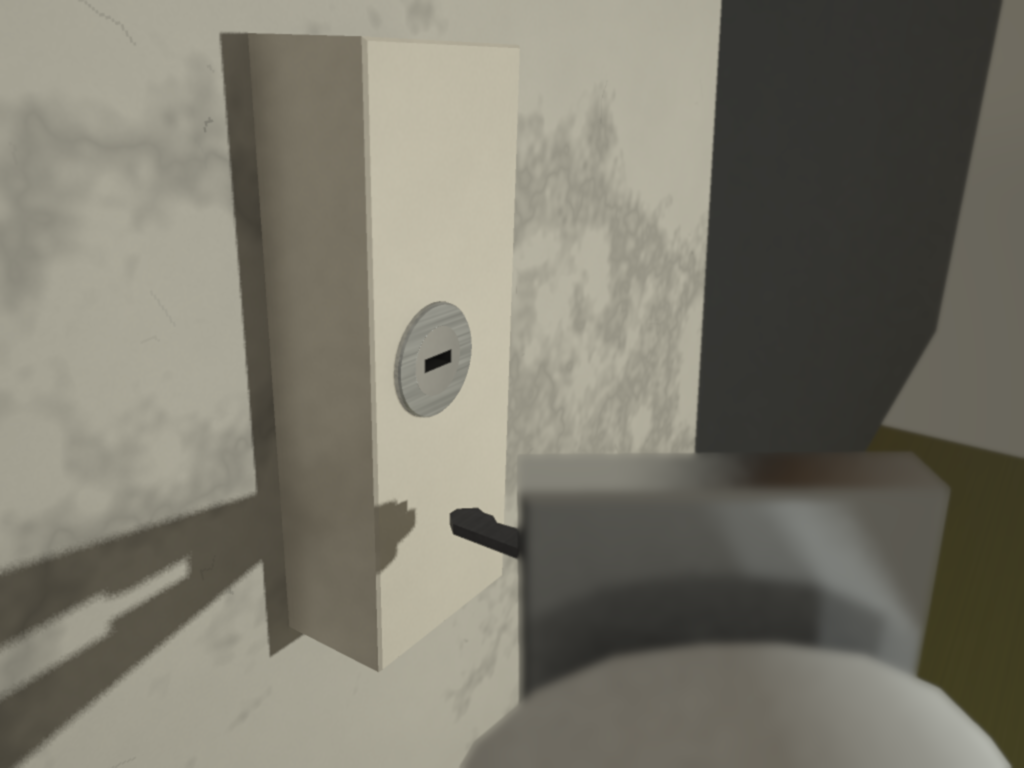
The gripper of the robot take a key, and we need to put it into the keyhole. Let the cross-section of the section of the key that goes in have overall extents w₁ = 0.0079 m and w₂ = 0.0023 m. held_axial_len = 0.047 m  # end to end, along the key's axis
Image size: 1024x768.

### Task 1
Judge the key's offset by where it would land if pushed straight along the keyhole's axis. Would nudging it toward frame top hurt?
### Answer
No

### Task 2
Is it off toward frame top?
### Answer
No

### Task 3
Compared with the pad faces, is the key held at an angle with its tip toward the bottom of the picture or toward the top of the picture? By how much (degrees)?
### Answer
Up, 3°

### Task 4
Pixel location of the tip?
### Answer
(453, 516)

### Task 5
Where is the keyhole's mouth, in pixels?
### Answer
(438, 360)

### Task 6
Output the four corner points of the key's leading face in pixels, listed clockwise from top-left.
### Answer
(449, 513), (457, 508), (456, 518), (449, 523)

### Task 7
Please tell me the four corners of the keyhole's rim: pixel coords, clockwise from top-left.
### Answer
(424, 359), (451, 348), (451, 362), (424, 373)

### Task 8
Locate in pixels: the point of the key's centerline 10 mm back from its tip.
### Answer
(496, 532)

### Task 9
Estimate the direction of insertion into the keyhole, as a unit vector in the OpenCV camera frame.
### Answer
[-0.83, -0.23, 0.50]

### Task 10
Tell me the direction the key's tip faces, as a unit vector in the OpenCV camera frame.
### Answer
[-0.83, -0.22, 0.50]

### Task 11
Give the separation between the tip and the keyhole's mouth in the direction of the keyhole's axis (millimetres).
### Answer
11 mm

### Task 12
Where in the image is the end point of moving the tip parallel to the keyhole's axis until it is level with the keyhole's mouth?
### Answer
(409, 499)
